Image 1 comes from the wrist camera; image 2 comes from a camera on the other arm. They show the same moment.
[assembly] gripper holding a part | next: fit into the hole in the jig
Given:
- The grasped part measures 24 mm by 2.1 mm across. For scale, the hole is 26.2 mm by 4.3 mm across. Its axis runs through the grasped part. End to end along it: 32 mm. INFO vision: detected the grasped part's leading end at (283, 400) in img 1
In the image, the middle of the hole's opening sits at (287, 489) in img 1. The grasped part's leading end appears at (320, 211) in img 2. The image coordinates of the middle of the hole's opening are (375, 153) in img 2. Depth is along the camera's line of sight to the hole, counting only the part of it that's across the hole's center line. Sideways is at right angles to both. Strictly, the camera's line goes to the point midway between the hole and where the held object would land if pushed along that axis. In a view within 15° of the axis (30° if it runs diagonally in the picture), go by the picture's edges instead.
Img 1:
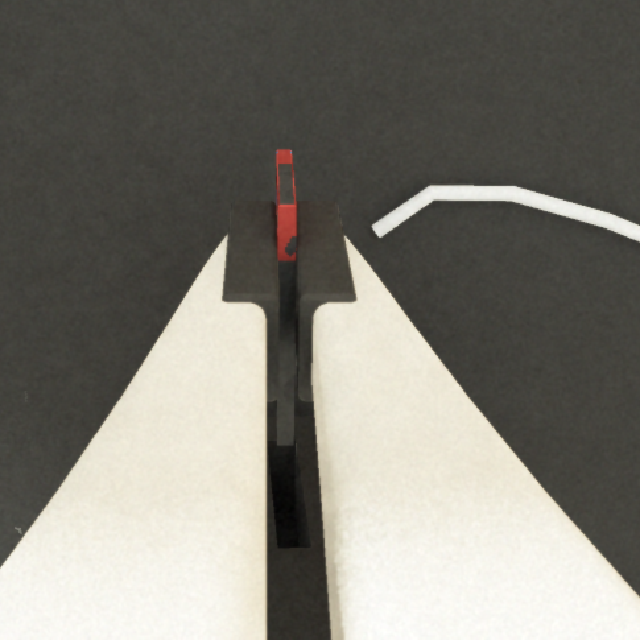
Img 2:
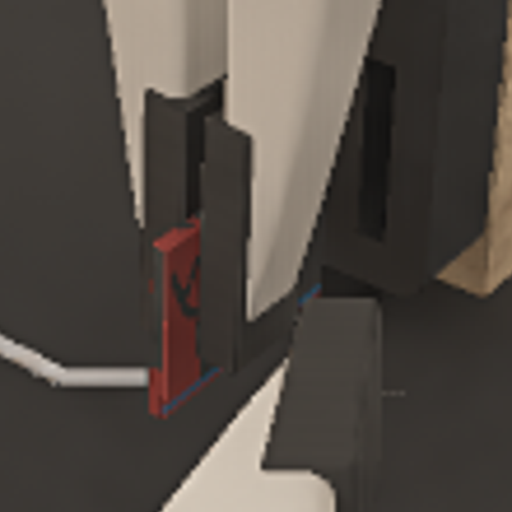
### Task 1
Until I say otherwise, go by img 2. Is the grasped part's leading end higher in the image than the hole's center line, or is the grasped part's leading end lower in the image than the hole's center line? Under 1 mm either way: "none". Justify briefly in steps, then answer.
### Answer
Leading end at (320, 211), hole at (375, 153)
Gap along the axis ≈ 12.7 mm
Pushed straight in, it lands at (377, 169)
Its miss has a component of 14.0 px down in the image
Scale that way ≈ 7.86 px/mm
Offset = 14.0 / 7.86 = 1.8 mm
Answer: Lower
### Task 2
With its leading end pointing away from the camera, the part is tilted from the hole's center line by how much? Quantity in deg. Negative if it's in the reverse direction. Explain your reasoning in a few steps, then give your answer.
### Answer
If it were straight, the part would be seen about 45° from end-on
It's seen about 45° from end-on
Its tail end leans 45 - 45 = 0°
Answer: 0
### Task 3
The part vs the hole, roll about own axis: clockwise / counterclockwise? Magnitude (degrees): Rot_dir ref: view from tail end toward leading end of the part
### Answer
Clockwise, 3 degrees
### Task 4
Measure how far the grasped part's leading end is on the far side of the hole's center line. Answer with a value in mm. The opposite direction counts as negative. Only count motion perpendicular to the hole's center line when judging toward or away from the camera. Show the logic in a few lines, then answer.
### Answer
Img 2: leading end at (320, 211), hole at (375, 153)
Img 1: leading end at (283, 400), hole at (287, 489)
Let g be the gap along the axis, d the offset away from img 2's camera, and s the offset downward in img 2
s ≈ 1.8 mm
In img 2 it looks 9.8 mm out along the axis: 0.68 g + 0.73 d = 9.8
In img 1 it looks -0.6 mm across the axis (right is positive): 0.59 d - 0.81 s = -0.6
Solving: g = 12.9 mm, d = 1.5 mm
Answer: 1.5
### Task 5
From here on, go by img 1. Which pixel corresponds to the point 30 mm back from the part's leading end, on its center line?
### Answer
(285, 190)
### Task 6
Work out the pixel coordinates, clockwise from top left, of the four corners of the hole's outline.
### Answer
(266, 440), (295, 440), (311, 547), (277, 548)
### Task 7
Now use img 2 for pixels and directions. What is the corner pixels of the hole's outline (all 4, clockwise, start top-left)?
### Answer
(366, 56), (396, 67), (384, 244), (357, 233)
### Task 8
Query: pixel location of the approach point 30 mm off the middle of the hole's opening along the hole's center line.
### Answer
(234, 257)
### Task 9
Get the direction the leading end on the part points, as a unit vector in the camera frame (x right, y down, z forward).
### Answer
[0.51, -0.49, 0.70]
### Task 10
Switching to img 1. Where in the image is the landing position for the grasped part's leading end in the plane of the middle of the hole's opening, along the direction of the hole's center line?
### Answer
(283, 480)
